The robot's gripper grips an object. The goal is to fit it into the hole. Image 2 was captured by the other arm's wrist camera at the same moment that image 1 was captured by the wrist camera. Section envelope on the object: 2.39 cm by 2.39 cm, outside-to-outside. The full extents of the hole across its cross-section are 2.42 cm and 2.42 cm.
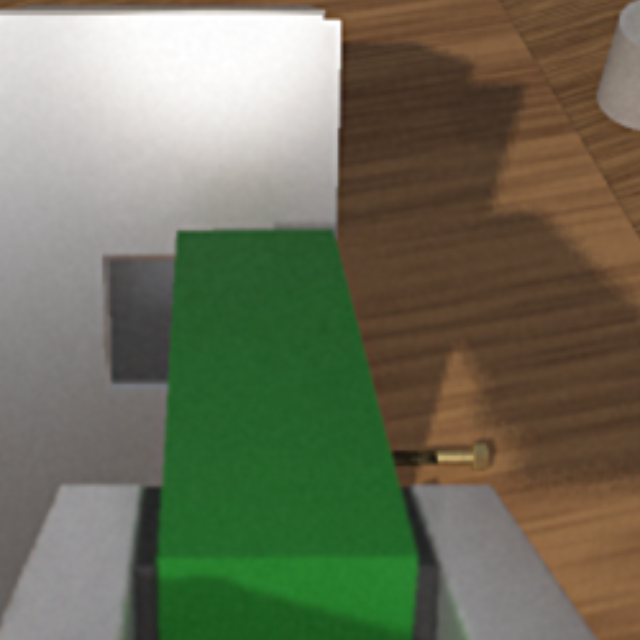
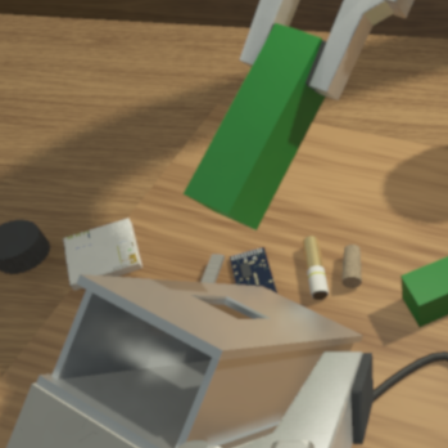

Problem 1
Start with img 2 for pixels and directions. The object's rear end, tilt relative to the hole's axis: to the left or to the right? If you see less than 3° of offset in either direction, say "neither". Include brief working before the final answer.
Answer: Tip at (220, 213)
50 mm back along its center line: (274, 112)
If it were straight, that would be at (264, 104)
The difference has a component of 11.1 px to the right
At about 2.44 px/mm, that's 11.1 / 2.44 = 4.5 mm
Its rear end leans asin(4.5 / 50) = 5° that way, so its tip points to the left
Answer: Right
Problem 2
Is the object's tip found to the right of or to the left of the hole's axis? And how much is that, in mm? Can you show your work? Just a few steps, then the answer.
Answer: Tip at (220, 213), hole at (232, 307)
Gap along the axis ≈ 37.7 mm
Pushed straight in, it lands at (187, 294)
Its miss has a component of 45.8 px to the left
Scale that way ≈ 2.4 px/mm
Offset = 45.8 / 2.4 = 19.1 mm
Answer: Left, 19.1 mm
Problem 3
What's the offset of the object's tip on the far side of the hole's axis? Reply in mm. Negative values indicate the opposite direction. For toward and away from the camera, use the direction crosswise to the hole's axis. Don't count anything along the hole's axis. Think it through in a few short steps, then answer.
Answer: Img 2: tip at (220, 213), hole at (232, 307)
Img 1: tip at (254, 301), hole at (173, 323)
Let g be the gap along the axis, d the offset away from img 2's camera, and s the offset to the right in img 2
s ≈ -19.1 mm
In img 2 it looks 35.8 mm out along the axis: 0.98 g + 0.22 d + 0.01 s = 35.8
In img 1 it looks -4.9 mm out along the axis: 0.26 g + 0.73 d + 0.63 s = -4.9
Solving: g = 37.5 mm, d = -3.6 mm
Answer: -3.6
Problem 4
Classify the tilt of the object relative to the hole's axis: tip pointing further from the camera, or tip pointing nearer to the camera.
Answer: Nearer
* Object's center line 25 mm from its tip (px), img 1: (260, 375)
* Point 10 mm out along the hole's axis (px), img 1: (172, 338)
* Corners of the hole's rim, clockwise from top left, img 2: (193, 295), (227, 296), (268, 317), (237, 318)
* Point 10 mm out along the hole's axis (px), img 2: (240, 286)
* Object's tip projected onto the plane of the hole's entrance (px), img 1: (248, 251)
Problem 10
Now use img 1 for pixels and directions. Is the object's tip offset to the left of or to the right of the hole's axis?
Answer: Right
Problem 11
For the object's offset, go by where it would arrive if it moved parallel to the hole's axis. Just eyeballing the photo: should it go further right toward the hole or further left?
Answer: It should go further left.
